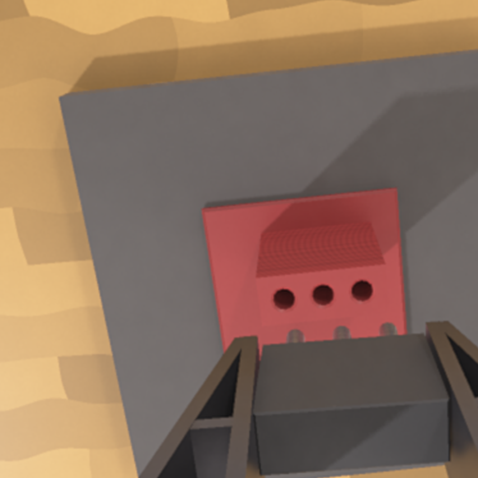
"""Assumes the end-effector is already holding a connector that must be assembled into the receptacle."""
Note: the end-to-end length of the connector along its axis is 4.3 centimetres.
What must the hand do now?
Swing the connector's tail end 2.1° to the far side, pivoting on its tip. Shift the connector 2 mm left and 2 mm to the far side. Then slide it straight in.
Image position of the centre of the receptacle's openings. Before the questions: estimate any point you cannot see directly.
x=323, y=295
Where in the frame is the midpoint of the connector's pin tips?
x=341, y=334
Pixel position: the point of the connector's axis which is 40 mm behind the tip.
x=352, y=429
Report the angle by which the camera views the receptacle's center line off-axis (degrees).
17.9°
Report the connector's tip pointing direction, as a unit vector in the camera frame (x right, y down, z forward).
[-0.03, -0.36, 0.93]
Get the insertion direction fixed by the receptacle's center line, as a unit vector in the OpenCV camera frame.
[-0.04, -0.39, 0.92]
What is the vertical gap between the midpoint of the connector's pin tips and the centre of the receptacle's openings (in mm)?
29 mm
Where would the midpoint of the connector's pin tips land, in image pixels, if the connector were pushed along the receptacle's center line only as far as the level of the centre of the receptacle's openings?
x=334, y=284
